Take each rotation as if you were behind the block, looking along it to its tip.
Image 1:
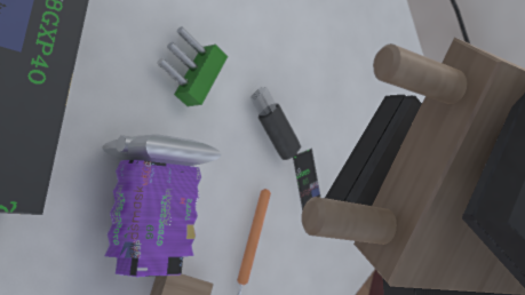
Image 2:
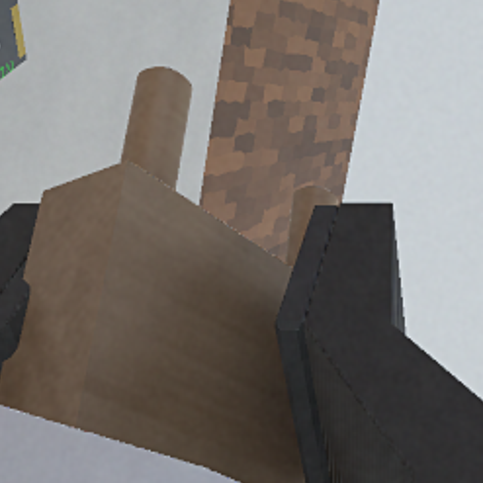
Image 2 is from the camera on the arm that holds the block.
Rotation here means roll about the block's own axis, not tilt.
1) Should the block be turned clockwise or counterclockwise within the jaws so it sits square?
clockwise

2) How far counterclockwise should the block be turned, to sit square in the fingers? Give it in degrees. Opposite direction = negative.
-27
